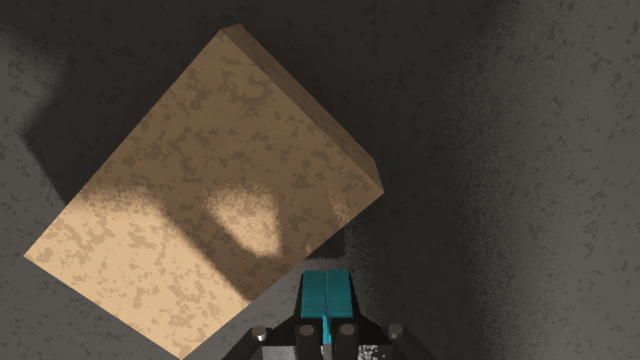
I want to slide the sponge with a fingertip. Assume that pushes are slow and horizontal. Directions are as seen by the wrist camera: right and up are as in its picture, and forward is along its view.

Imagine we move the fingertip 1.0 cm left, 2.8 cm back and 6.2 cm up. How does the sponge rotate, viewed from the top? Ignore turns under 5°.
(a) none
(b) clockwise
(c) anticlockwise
c

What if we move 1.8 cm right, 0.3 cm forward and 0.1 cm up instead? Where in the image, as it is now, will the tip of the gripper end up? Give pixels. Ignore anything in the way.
[370, 279]

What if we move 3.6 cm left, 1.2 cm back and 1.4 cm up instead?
[227, 253]
